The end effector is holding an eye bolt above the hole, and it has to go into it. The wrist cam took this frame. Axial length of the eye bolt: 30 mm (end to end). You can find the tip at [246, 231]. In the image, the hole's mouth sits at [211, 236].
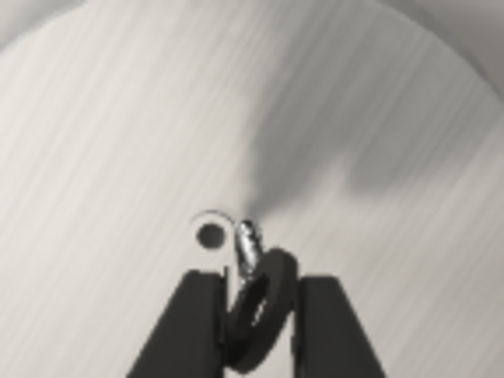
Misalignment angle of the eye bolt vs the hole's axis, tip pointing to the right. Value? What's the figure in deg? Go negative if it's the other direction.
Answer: -5
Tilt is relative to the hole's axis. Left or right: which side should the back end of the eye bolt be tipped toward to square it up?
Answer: Left
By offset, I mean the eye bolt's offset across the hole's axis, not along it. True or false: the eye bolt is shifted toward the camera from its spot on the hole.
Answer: True
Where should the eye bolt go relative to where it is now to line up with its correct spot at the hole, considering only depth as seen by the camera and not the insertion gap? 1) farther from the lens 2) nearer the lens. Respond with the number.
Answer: 1
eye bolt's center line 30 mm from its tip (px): [265, 341]
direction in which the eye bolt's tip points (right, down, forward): [-0.04, -0.26, 0.97]
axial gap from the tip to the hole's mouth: 2.4 mm
